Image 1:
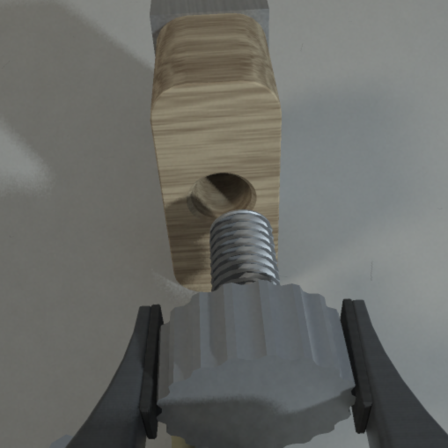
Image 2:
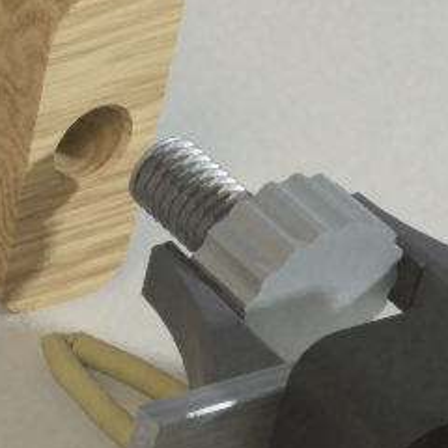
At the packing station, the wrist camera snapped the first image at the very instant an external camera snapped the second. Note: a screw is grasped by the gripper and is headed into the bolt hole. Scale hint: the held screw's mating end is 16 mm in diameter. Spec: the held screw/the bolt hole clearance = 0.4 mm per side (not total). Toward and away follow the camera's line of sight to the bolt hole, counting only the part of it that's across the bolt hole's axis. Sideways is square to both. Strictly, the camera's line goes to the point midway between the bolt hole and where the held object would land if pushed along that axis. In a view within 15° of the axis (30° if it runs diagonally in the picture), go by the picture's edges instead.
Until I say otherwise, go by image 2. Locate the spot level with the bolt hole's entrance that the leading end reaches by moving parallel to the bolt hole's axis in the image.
(112, 128)

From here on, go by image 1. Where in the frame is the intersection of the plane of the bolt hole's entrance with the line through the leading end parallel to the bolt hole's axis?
(236, 189)

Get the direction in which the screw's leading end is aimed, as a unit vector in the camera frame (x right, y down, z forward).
[-0.06, -0.68, 0.73]

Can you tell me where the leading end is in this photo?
(240, 230)

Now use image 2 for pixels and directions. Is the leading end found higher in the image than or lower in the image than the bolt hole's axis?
higher

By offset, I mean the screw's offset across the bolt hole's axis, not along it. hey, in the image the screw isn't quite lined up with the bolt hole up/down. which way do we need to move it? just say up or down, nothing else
down

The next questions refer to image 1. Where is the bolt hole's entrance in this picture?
(221, 199)

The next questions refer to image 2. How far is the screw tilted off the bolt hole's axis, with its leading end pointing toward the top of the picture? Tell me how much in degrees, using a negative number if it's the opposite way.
1

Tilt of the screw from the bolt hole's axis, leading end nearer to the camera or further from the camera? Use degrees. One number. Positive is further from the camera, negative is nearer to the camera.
-1

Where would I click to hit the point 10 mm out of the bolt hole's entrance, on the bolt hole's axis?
(123, 173)

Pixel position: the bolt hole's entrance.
(92, 146)

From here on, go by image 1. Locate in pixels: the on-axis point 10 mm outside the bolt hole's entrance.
(223, 225)

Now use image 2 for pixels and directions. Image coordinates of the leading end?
(160, 168)

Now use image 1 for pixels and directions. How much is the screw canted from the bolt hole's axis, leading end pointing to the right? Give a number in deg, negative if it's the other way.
0
